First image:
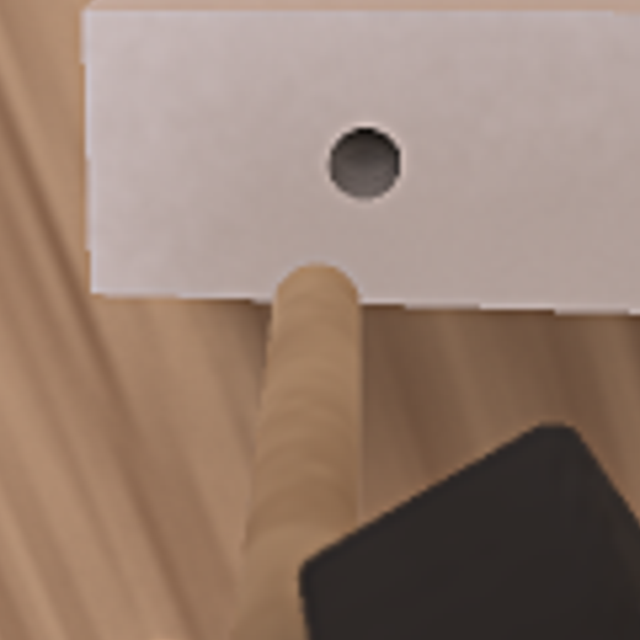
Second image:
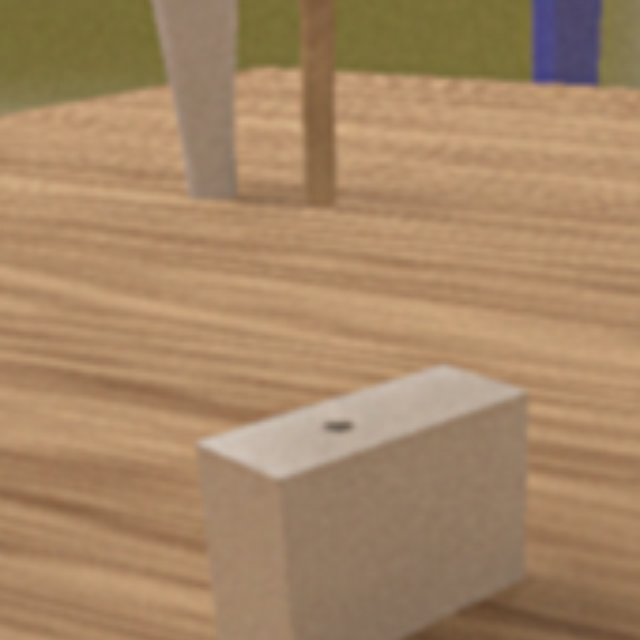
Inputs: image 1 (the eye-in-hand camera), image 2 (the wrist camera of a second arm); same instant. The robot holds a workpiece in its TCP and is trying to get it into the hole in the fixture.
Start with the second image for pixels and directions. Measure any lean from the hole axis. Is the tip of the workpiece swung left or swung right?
It's swung left.
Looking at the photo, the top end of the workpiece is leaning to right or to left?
right
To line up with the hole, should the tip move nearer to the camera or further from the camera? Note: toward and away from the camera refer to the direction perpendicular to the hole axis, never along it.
Nearer
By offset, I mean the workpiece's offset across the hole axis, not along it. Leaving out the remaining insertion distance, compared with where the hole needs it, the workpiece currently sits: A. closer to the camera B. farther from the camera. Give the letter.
B
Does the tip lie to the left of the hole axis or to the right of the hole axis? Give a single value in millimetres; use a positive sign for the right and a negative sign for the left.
-0.9
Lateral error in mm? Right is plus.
-0.9 mm
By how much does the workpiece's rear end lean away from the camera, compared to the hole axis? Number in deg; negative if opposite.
5
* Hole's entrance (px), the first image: [364, 164]
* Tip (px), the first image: [316, 304]
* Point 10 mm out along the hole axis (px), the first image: [349, 212]
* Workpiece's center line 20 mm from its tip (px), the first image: [307, 449]
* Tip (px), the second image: [319, 205]
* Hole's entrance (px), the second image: [338, 426]
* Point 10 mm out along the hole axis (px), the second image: [335, 360]
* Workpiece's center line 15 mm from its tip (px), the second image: [318, 86]
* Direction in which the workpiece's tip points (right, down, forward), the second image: [-0.04, 0.92, 0.39]
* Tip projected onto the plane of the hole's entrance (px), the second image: [331, 422]
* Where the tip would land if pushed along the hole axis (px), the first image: [371, 134]
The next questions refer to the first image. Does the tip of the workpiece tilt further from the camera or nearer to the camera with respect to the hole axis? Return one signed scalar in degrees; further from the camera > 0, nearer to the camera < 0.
4
